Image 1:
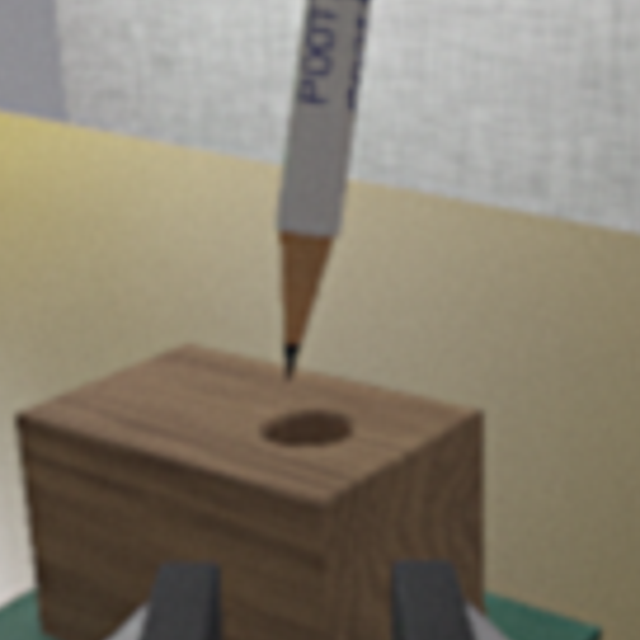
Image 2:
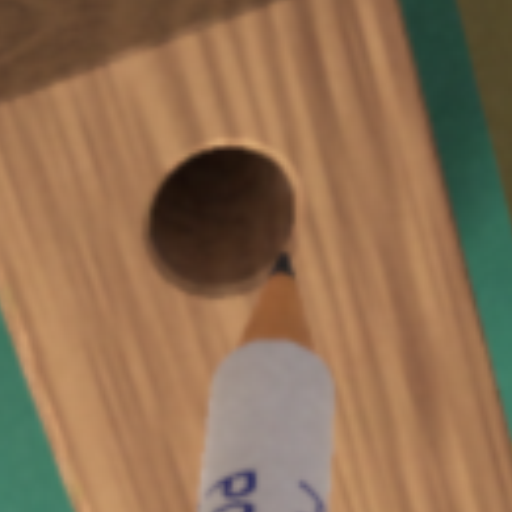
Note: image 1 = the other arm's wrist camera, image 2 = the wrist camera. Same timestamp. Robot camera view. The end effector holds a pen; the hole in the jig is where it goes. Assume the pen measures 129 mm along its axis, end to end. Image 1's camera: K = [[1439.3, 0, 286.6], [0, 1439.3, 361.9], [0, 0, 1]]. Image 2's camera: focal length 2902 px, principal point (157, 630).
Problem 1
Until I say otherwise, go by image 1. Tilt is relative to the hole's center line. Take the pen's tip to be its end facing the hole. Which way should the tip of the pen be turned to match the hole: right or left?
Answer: Right
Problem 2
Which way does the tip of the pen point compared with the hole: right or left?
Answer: Left
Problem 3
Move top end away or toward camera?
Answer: toward
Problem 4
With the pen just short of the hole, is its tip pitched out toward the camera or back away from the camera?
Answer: Out toward the camera
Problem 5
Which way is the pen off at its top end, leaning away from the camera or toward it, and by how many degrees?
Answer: Away from the camera, 14.6°
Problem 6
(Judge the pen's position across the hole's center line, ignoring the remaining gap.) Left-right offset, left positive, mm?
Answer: 3 mm
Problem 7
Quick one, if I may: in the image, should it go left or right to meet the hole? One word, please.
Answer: right
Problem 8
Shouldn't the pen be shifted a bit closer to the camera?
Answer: No
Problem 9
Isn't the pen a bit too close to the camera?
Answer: Yes
